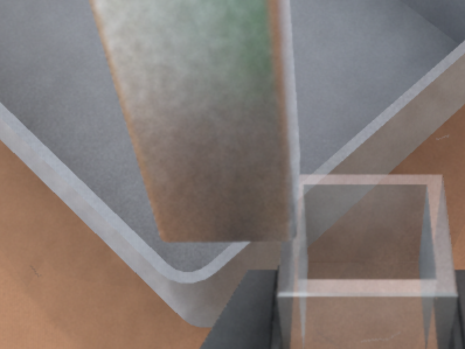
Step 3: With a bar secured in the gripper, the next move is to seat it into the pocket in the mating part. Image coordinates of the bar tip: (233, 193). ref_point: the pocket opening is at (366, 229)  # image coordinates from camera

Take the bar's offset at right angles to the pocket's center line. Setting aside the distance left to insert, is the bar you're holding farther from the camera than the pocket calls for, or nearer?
Farther

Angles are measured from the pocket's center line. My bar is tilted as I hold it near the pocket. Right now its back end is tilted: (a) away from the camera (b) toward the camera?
b

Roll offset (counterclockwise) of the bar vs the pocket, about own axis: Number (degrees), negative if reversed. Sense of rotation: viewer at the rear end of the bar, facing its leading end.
1

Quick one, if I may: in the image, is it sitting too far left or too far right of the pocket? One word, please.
left

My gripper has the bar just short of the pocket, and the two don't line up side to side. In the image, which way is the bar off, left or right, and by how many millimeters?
Left, 20.4 mm
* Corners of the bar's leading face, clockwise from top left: (176, 149), (300, 148), (296, 241), (158, 242)
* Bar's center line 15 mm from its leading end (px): (220, 115)
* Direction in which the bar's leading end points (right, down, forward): [0.00, 0.62, 0.78]
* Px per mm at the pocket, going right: 6.2
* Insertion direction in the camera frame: [0.00, 0.64, 0.77]
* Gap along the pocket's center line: 7.2 mm
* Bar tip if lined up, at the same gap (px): (366, 196)
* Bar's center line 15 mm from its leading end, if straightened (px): (220, 113)
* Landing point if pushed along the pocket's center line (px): (238, 226)
